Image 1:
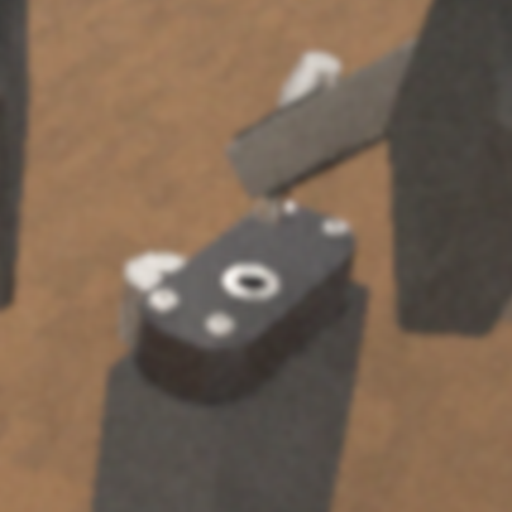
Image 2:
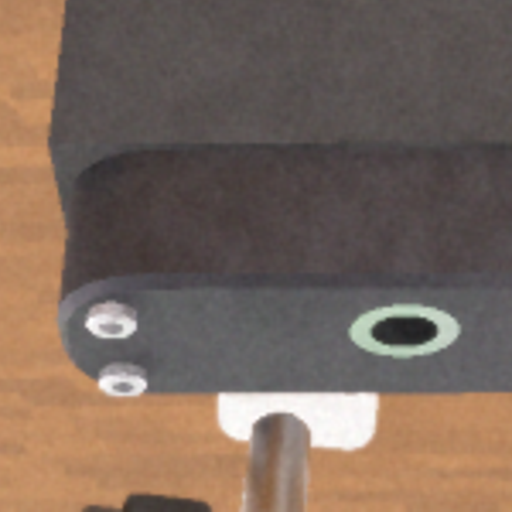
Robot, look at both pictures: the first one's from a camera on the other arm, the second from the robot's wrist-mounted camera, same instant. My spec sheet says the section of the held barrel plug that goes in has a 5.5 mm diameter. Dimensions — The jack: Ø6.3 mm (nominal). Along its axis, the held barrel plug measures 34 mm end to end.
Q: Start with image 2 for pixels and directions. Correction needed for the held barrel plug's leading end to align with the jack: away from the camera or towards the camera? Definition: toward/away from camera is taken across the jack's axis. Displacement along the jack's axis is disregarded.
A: towards
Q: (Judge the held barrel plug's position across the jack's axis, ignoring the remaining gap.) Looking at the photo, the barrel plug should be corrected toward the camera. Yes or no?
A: Yes
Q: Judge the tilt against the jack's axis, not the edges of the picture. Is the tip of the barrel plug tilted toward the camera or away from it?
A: away
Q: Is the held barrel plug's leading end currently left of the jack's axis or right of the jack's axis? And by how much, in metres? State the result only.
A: 0.0112 m left
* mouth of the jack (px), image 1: [251, 282]
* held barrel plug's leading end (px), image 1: [266, 219]
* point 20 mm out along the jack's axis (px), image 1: [262, 186]
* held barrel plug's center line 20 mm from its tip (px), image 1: [298, 127]
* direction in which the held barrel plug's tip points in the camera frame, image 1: [-0.23, 0.83, 0.51]
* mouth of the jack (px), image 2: [404, 330]
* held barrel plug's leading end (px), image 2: [282, 423]
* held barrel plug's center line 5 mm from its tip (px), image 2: [276, 476]
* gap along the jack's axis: 0.0066 m
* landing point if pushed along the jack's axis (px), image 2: [282, 352]
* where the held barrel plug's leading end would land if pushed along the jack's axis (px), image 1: [262, 249]
